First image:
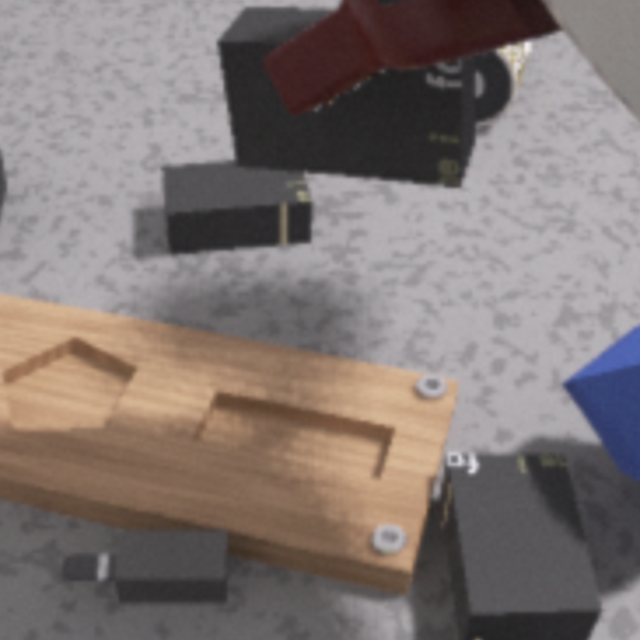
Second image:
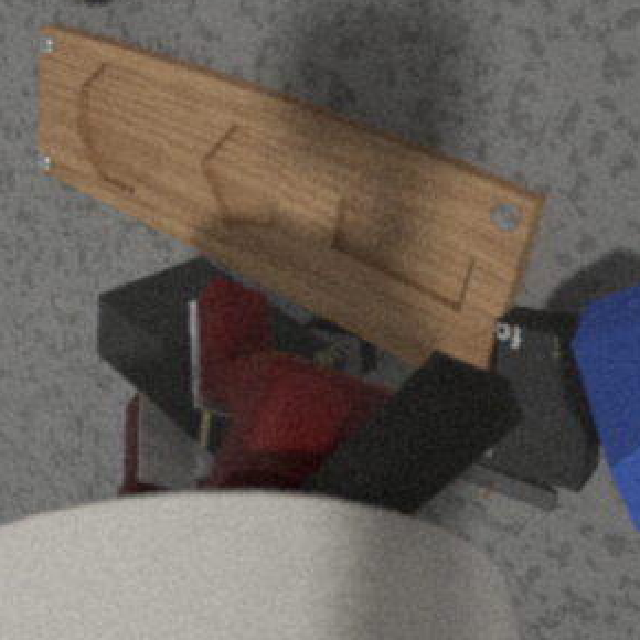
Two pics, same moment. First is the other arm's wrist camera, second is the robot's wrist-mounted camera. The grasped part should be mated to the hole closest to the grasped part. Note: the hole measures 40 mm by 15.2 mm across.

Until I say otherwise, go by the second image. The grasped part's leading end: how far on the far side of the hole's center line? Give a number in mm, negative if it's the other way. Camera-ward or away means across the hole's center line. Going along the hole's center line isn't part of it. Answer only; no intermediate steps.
-10
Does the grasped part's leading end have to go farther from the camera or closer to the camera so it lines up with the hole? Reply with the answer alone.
Farther
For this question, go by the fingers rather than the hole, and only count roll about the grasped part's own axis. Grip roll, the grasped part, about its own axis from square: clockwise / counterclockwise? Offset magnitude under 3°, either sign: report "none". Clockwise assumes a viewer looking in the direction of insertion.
Counterclockwise
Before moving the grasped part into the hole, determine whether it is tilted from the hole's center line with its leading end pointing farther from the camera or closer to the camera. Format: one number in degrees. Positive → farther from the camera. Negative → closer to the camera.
-6
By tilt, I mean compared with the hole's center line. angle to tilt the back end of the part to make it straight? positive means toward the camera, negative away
+6°
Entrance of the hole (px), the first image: (294, 433)
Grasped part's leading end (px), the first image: (356, 155)
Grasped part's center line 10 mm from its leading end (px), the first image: (352, 104)
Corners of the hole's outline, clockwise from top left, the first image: (216, 390), (395, 427), (380, 479), (192, 438)
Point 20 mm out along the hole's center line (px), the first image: (296, 362)
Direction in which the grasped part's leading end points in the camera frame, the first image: [0.08, 0.65, 0.76]
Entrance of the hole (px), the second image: (399, 252)
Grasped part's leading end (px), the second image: (264, 332)
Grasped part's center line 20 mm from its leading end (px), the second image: (182, 370)
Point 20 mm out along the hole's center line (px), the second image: (356, 274)
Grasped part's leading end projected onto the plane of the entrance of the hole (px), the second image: (432, 244)
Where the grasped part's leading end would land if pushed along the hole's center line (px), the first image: (340, 421)
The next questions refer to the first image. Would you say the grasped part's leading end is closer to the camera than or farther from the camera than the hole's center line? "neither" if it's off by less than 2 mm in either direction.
Farther
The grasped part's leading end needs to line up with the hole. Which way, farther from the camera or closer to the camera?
Closer
